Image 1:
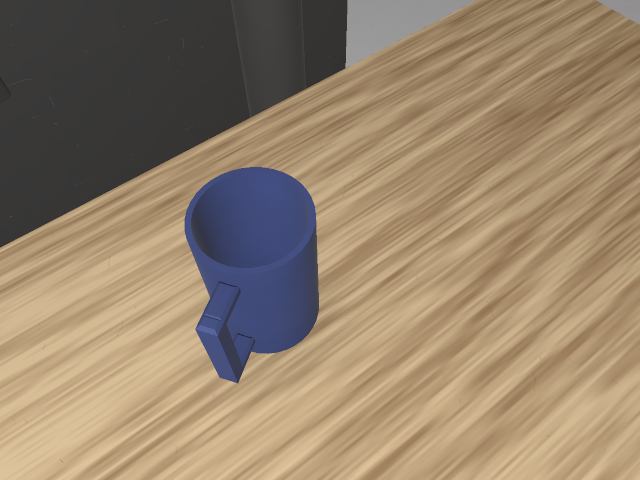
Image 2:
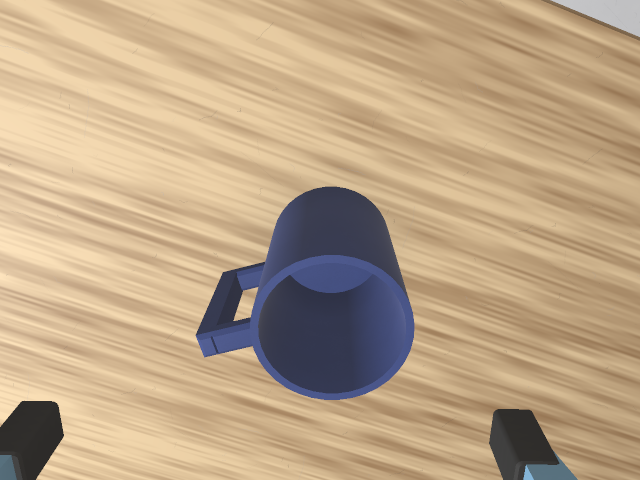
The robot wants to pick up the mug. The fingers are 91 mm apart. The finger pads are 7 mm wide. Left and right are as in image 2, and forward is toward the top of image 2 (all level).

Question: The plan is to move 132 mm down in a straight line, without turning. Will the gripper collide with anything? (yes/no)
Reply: no
